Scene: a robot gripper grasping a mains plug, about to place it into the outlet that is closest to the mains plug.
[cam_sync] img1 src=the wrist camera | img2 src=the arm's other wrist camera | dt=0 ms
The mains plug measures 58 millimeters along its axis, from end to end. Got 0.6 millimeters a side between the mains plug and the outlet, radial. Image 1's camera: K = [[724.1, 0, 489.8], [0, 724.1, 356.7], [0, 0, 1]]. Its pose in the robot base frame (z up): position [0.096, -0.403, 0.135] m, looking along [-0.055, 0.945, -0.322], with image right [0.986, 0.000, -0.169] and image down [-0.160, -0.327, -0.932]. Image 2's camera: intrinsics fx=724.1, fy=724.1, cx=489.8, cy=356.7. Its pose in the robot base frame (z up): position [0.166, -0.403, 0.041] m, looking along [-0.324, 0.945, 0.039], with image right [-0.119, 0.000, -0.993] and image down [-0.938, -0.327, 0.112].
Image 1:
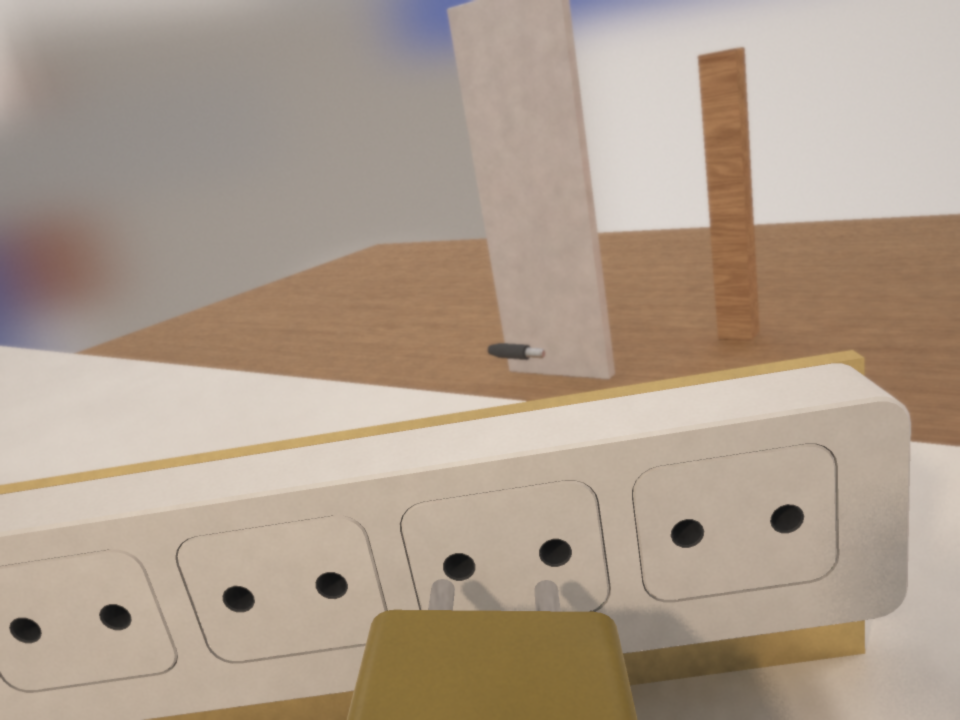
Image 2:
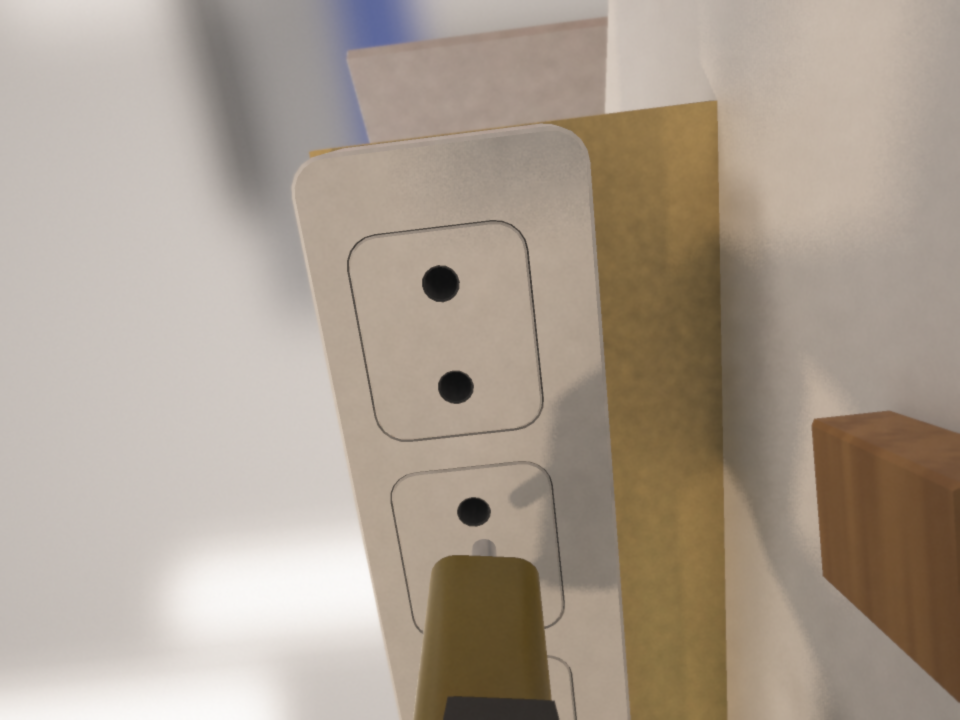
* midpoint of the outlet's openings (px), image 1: (507, 559)
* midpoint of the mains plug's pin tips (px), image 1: (494, 587)
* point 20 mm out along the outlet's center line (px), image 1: (509, 630)
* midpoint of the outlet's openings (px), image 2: (480, 554)
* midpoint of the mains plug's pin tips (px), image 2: (481, 591)
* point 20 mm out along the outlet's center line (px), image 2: (478, 624)
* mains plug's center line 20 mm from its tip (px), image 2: (480, 672)
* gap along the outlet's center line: 8 mm
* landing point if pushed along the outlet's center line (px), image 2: (482, 565)
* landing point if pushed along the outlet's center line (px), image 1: (494, 562)
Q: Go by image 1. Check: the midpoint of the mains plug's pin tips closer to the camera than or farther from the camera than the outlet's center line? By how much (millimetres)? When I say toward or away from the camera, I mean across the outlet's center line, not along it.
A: 0 mm
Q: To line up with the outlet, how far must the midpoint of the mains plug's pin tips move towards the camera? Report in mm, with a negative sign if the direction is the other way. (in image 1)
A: 0
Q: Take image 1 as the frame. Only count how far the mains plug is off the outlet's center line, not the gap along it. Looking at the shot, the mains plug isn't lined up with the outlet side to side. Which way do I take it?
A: Right
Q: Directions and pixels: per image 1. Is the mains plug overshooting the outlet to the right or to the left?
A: left
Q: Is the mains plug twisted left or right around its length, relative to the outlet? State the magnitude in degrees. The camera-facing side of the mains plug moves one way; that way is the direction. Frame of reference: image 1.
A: right, 10°
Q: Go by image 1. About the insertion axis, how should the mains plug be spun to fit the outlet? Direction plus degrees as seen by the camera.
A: CCW 10°
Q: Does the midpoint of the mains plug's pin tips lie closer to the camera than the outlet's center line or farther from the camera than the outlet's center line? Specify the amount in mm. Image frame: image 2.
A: farther, 2 mm
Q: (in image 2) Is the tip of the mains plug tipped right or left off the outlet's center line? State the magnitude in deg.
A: 0°
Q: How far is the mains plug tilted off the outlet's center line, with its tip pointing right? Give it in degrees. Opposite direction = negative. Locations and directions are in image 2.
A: 0
